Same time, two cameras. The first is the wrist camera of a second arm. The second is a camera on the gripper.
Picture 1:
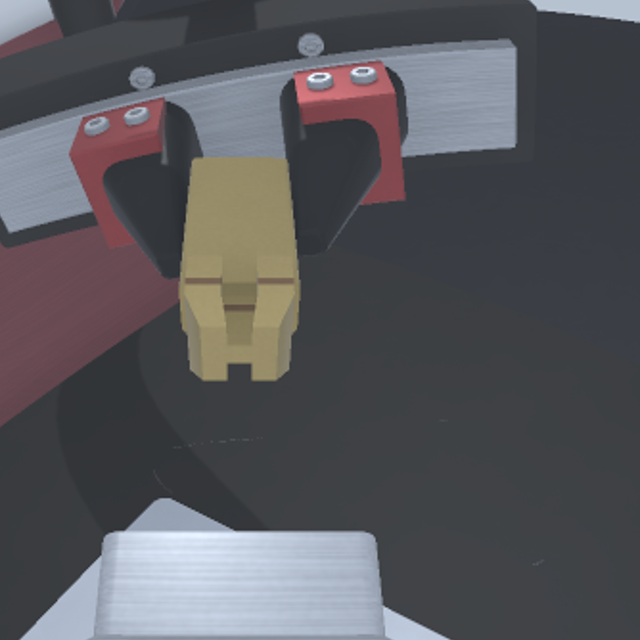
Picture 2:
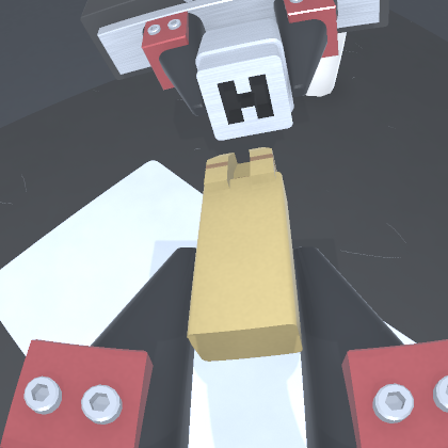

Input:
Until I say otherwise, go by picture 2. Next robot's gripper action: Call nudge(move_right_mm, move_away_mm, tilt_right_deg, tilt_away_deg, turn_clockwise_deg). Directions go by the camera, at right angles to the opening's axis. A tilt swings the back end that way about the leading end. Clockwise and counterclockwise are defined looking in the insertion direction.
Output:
nudge(0.0, 0.2, 0, 0, 0)
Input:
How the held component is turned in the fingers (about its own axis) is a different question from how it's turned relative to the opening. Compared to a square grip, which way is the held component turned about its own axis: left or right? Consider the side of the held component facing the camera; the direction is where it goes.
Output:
Left
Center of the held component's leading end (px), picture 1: (239, 354)
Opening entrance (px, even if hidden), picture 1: (239, 594)
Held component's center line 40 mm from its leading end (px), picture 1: (239, 194)
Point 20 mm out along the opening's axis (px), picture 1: (239, 443)
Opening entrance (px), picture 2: (246, 100)
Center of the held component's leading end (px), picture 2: (246, 168)
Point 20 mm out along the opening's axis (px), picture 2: (246, 135)
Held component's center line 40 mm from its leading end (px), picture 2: (246, 318)
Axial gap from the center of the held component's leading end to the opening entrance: 34.8 mm
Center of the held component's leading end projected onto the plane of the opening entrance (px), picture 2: (246, 99)
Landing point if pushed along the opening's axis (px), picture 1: (239, 593)
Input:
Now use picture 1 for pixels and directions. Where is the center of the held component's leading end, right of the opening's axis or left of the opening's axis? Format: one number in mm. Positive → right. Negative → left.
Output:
0.0
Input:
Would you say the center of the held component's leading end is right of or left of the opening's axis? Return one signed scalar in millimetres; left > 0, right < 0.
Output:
0.0
